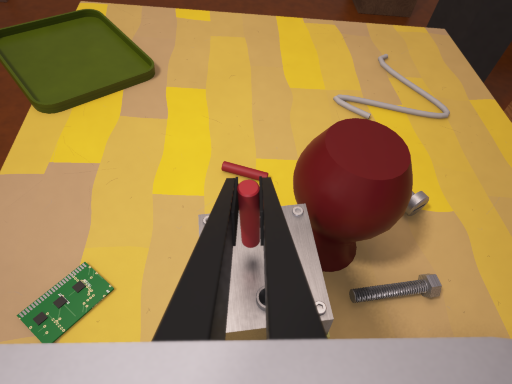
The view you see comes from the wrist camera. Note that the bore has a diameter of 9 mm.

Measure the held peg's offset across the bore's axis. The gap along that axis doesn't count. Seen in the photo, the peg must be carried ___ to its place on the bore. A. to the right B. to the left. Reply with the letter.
A
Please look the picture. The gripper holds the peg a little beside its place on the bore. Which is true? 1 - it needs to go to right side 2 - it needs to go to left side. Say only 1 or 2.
1
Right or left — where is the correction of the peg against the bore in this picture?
Right
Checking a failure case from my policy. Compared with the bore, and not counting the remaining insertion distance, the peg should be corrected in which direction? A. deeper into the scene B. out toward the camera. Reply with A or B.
B
